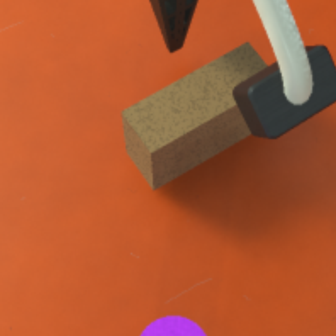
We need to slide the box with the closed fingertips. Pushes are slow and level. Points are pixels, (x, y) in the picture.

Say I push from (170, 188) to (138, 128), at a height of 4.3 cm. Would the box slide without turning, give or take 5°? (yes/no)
no
